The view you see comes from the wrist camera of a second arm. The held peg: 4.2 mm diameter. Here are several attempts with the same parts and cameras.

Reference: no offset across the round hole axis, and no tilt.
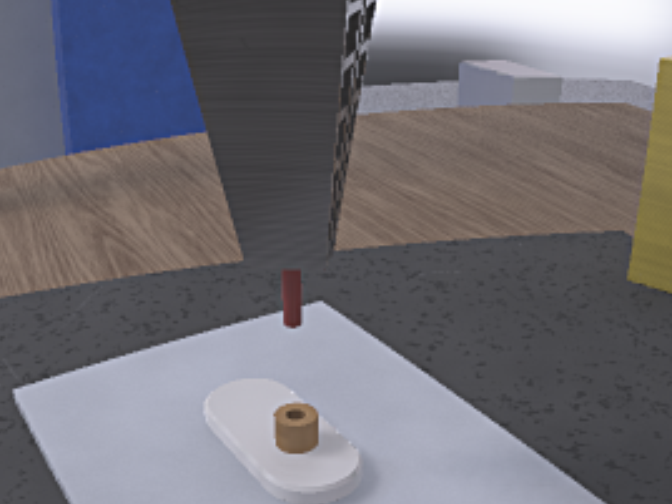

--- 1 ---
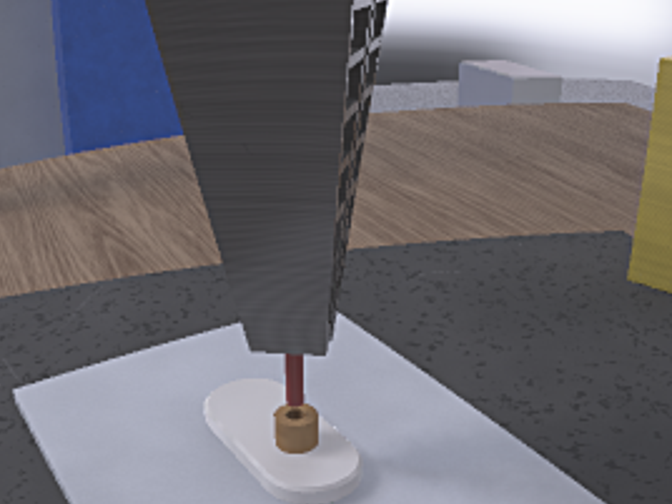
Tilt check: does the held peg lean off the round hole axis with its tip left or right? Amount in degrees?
0°
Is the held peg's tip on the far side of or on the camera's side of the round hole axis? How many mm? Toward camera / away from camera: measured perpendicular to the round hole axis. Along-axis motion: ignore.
0.0 mm
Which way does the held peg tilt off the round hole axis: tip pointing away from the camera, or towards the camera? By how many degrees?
towards, 2°
